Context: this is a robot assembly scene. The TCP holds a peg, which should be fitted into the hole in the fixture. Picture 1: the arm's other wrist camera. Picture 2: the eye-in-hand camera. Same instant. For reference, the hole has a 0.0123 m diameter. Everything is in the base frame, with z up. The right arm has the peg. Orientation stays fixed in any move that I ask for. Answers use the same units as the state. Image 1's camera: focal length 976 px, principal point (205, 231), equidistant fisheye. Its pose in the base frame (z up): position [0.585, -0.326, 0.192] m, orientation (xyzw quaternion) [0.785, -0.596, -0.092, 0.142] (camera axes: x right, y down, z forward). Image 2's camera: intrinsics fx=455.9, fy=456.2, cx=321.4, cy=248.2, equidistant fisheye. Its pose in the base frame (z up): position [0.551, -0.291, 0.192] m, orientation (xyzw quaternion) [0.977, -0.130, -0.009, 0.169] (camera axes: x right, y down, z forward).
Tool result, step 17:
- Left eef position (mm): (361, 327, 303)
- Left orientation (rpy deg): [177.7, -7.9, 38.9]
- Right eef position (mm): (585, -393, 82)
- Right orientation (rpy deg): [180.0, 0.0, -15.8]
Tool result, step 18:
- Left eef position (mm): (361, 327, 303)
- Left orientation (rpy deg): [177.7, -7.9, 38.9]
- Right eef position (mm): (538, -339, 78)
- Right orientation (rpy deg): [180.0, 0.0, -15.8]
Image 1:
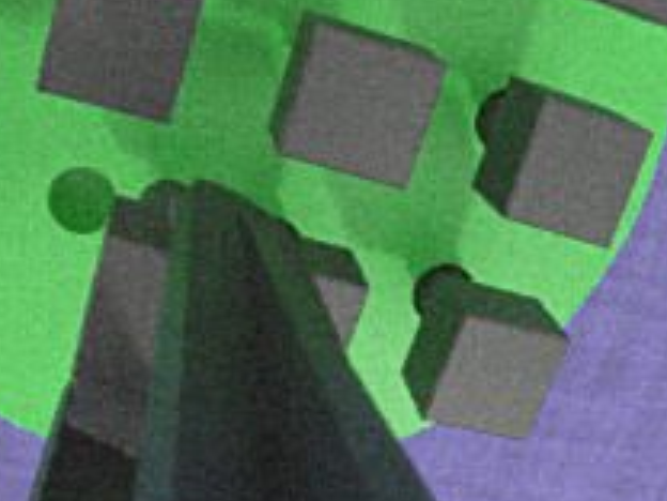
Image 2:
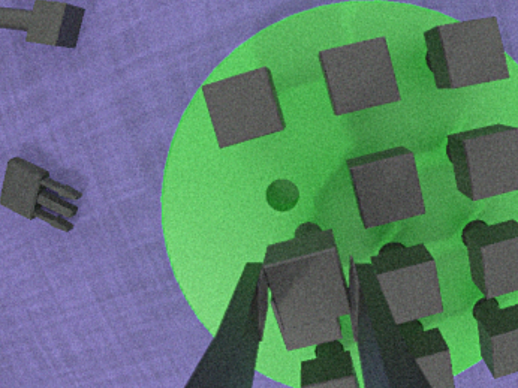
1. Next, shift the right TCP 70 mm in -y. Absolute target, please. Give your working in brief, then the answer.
Now at (538, -339, 78)
Move by (0, -70, 0)
x: 538 + 0 = 538
y: -339 - 70 = -409
z: 78 + 0 = 78
Answer: (538, -409, 78)
